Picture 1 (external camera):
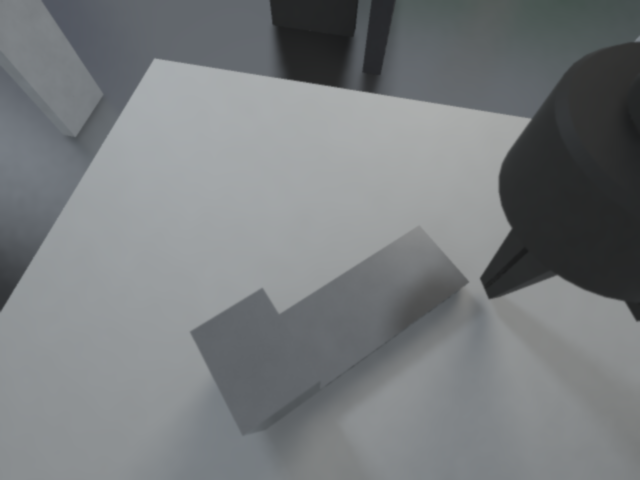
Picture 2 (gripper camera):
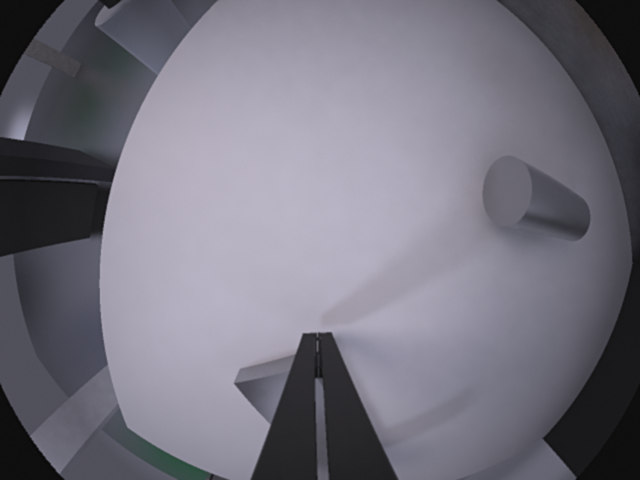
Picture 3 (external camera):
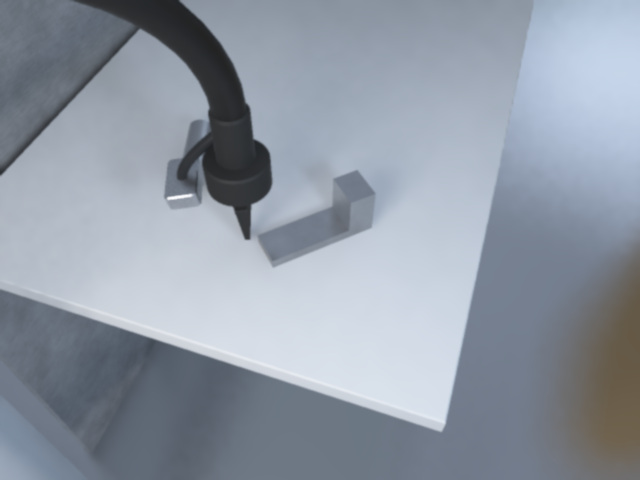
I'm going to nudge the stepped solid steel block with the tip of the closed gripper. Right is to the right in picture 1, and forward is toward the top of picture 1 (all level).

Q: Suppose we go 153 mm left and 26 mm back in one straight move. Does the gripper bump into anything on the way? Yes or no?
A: Yes
